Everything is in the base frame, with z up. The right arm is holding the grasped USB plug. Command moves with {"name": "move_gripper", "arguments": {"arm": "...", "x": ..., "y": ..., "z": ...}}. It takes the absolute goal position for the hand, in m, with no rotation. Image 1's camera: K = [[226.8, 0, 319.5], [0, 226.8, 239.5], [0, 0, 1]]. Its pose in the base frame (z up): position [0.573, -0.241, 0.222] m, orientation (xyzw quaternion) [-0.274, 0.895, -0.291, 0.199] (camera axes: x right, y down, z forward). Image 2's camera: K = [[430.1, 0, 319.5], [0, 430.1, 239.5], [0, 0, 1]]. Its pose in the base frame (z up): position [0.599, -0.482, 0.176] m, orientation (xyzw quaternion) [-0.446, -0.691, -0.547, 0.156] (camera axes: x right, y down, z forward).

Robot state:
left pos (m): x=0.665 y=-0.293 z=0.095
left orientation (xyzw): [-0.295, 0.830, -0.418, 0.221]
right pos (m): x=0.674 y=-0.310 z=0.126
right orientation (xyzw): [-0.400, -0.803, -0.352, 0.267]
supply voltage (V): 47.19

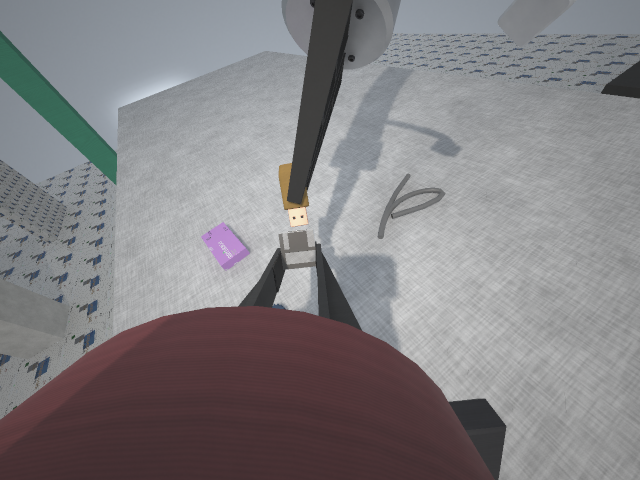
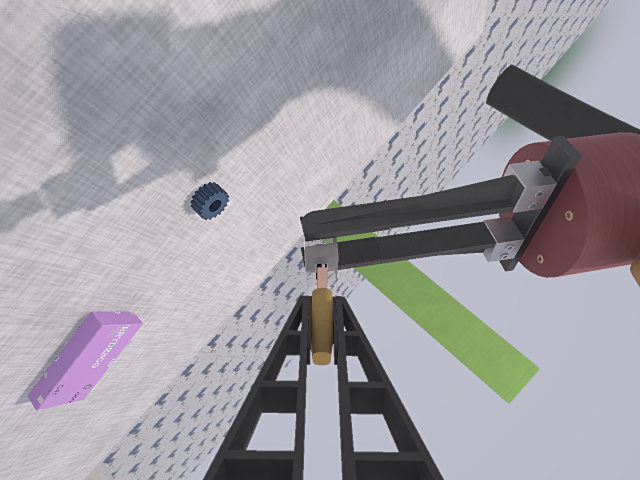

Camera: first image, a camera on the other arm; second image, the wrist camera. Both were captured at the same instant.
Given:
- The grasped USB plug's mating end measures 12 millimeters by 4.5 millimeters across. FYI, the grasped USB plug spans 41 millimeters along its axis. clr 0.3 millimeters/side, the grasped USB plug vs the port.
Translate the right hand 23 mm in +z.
{"name": "move_gripper", "arguments": {"arm": "right", "x": 0.674, "y": -0.310, "z": 0.149}}
